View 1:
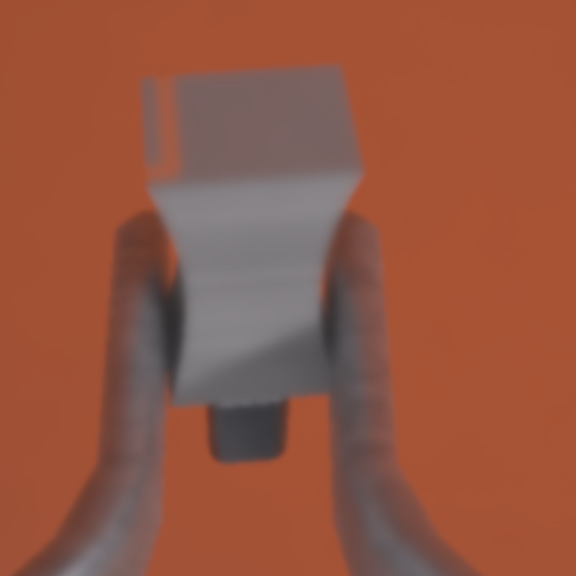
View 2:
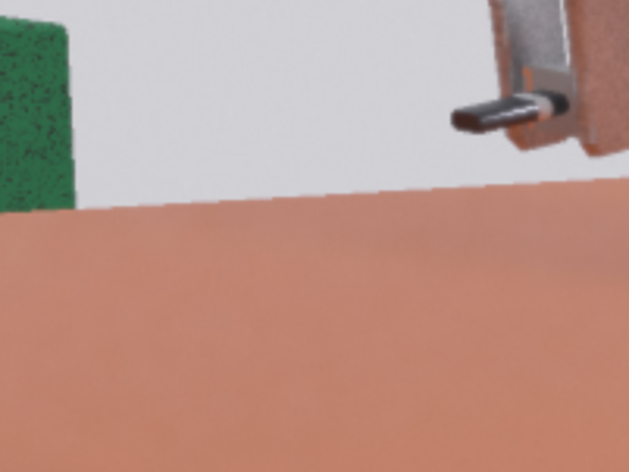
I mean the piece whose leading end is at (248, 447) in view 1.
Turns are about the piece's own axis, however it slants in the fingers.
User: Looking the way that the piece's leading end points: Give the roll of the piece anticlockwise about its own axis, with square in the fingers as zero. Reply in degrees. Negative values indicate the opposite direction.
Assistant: 5.7

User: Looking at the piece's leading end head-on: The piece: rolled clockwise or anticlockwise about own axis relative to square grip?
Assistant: Clockwise

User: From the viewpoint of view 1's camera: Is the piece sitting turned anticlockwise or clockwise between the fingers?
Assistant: Anticlockwise
